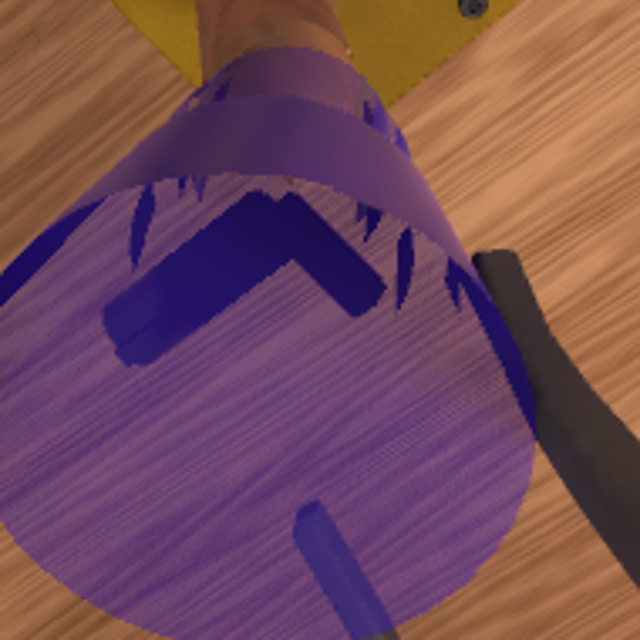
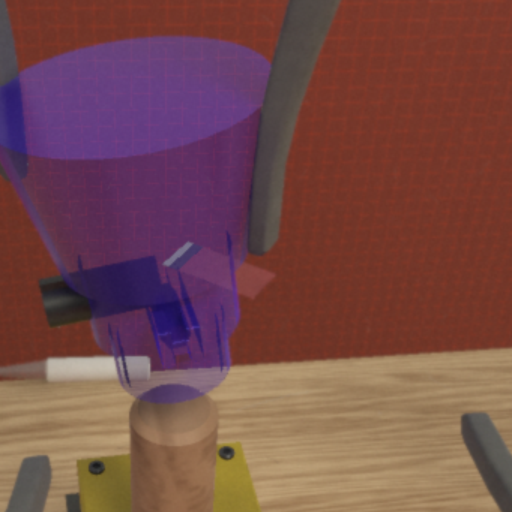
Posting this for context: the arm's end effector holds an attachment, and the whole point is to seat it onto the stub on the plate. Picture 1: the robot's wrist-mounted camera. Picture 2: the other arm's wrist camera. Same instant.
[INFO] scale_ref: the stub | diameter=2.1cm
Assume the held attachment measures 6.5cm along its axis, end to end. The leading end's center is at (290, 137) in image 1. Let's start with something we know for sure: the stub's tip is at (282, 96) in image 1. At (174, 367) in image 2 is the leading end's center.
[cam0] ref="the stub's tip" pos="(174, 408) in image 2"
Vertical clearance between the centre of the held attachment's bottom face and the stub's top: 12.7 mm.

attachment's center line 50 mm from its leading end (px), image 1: (254, 348)
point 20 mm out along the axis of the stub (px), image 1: (294, 157)
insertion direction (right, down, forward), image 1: [-0.01, -0.44, 0.90]
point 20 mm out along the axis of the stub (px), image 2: (175, 341)
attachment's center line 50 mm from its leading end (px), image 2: (139, 164)
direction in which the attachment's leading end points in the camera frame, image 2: [0.11, 0.77, 0.63]
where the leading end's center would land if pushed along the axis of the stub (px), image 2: (173, 409)
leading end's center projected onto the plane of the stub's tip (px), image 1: (282, 99)

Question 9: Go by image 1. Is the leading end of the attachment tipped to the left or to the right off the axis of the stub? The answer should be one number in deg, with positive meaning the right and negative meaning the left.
9

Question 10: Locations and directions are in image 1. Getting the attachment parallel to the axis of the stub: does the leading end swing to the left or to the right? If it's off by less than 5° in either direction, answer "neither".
left

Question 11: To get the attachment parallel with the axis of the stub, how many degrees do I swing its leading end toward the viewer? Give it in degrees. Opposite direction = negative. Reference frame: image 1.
0
